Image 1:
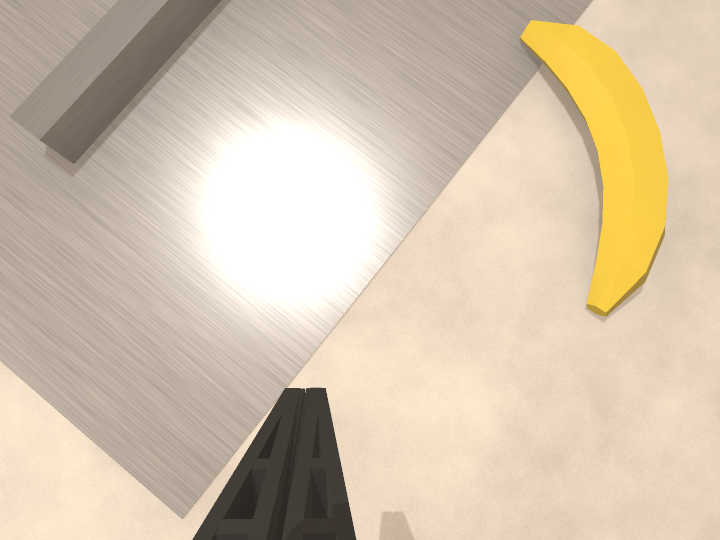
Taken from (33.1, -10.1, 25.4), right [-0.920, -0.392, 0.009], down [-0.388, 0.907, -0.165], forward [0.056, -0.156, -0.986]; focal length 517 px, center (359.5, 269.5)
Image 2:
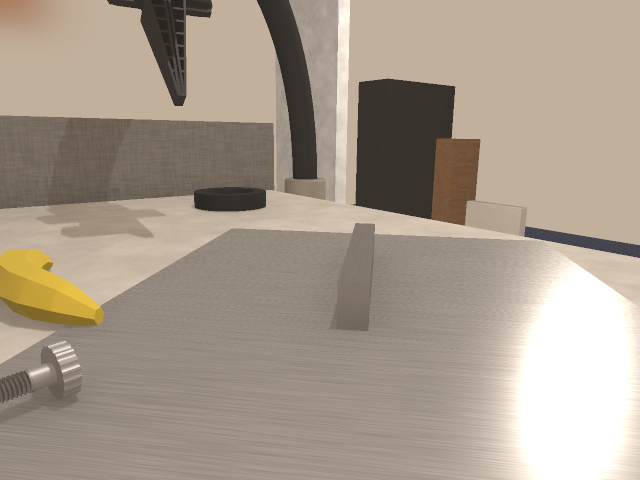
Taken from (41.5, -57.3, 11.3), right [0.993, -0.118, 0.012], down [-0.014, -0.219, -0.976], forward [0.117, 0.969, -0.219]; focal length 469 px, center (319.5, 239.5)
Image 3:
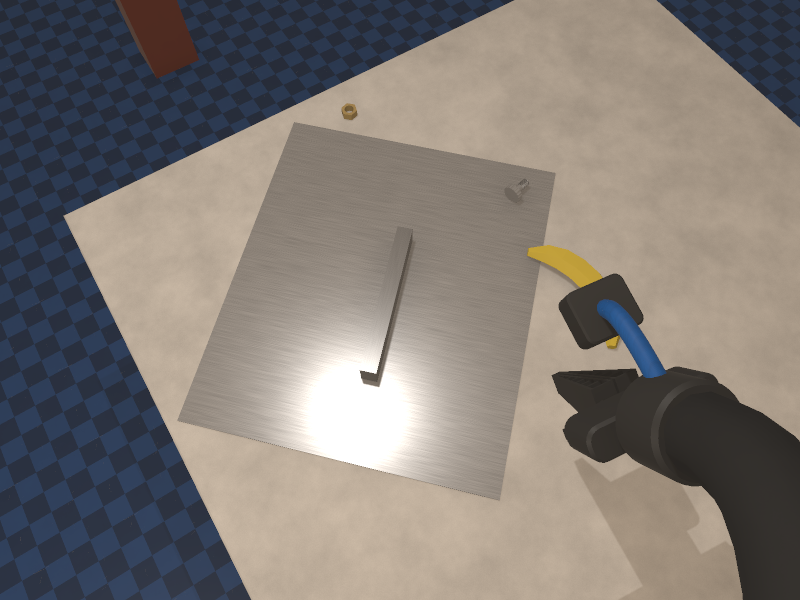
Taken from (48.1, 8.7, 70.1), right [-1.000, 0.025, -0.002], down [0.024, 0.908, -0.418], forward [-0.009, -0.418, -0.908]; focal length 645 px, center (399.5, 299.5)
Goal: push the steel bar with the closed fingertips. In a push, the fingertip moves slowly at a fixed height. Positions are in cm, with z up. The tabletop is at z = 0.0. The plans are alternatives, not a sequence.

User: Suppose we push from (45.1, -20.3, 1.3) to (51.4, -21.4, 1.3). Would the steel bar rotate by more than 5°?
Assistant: Yes.

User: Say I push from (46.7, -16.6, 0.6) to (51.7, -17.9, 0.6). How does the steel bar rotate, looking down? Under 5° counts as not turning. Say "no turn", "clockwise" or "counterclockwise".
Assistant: clockwise

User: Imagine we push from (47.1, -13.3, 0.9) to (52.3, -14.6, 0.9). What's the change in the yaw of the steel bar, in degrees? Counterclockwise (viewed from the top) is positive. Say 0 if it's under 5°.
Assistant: -14
